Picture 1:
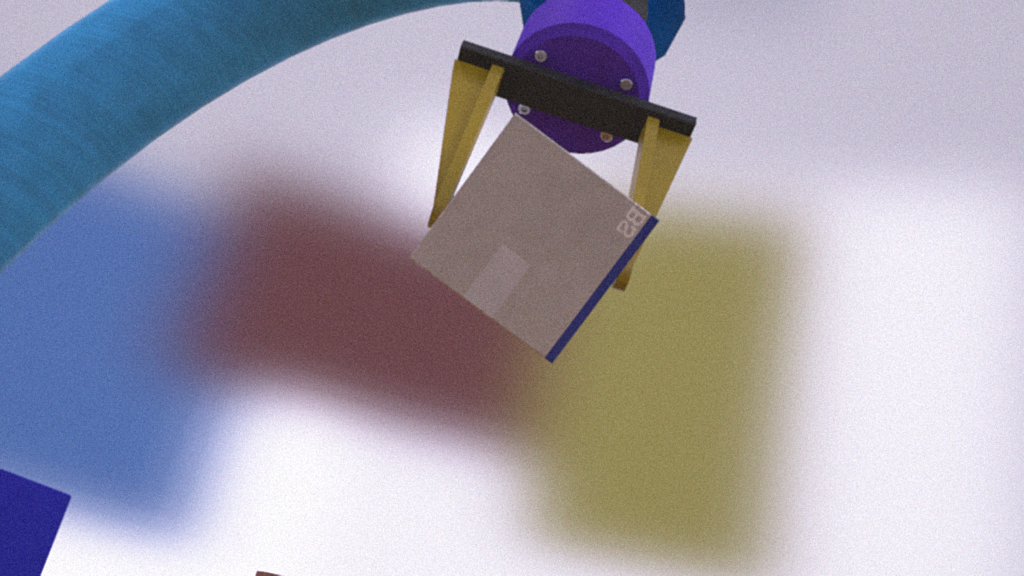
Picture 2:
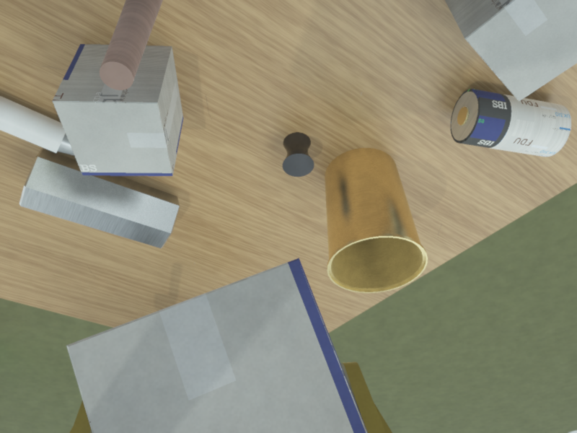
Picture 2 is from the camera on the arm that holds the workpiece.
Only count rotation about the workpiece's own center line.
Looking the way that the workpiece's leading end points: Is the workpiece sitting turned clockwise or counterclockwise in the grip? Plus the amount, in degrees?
Counterclockwise, 18°
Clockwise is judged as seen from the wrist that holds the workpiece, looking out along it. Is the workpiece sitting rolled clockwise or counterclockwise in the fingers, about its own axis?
Counterclockwise
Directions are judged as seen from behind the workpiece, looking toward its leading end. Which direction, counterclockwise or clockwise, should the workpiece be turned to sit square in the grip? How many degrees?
Clockwise, 18°
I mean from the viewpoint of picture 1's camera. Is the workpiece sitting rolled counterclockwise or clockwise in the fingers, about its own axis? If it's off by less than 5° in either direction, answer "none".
Clockwise
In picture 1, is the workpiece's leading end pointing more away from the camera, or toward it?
Toward
